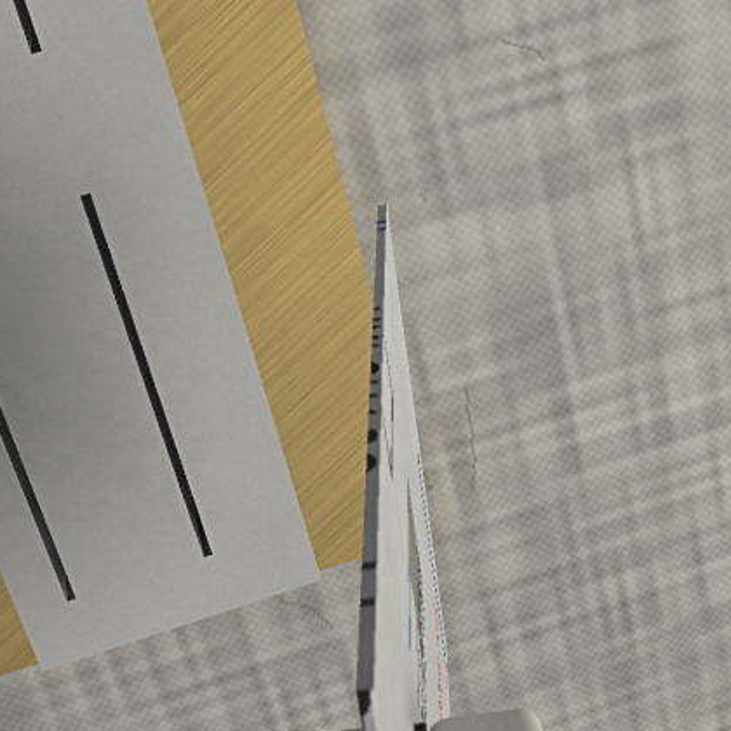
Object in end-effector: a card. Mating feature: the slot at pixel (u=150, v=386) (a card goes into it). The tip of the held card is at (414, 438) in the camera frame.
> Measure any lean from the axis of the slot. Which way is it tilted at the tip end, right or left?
right
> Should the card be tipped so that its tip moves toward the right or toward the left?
Its tip should move toward the left.
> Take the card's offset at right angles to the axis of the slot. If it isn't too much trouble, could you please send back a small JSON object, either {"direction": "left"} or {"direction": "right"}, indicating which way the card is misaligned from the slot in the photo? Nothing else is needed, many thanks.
{"direction": "right"}
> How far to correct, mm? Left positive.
28 mm
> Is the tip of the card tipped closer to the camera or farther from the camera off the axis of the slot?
Farther
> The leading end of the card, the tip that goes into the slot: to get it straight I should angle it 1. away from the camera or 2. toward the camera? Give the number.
2
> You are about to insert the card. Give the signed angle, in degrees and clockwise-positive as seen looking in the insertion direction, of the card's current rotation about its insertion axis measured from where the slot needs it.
+6°
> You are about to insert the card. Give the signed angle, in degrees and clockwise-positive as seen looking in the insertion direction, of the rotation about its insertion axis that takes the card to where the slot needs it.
-6°
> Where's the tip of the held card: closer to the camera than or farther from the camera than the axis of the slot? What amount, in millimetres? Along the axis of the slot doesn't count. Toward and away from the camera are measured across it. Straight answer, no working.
Closer, 1 mm
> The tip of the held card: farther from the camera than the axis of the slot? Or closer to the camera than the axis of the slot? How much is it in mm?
Closer, 1 mm
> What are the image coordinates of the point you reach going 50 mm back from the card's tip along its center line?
(420, 708)
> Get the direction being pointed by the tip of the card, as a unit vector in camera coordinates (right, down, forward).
[-0.05, -0.38, 0.92]
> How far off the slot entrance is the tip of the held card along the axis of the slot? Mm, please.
39 mm
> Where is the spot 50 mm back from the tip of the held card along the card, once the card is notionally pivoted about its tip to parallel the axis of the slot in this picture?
(554, 701)
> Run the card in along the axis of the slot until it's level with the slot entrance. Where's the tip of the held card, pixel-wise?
(348, 316)
